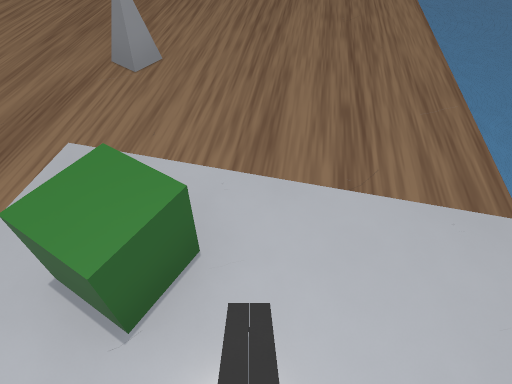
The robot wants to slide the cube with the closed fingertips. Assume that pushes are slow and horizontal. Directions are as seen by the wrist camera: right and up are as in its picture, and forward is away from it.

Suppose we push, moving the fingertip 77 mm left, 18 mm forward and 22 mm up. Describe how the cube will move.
It slides, and turns clockwise by about 40° (seen from above).

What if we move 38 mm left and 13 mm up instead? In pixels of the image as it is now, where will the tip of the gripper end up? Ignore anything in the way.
[162, 289]

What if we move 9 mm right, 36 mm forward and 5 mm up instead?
[267, 283]

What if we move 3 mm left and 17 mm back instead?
[240, 335]

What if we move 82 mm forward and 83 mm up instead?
[251, 150]

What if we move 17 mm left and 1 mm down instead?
[209, 320]
